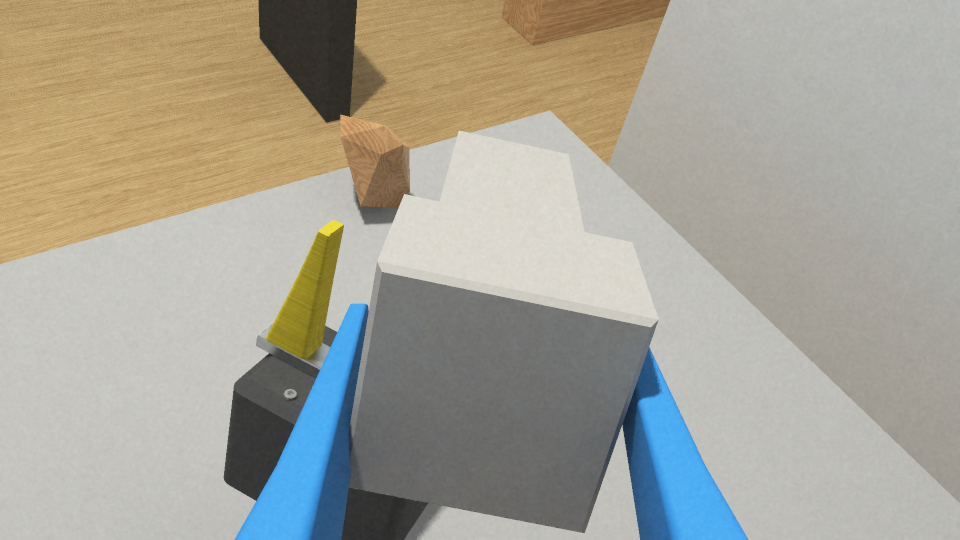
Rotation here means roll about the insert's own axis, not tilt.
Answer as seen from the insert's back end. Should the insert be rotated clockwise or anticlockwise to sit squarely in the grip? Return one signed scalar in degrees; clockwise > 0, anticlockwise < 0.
-12
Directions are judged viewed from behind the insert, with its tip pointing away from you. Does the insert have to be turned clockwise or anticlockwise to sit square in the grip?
anticlockwise
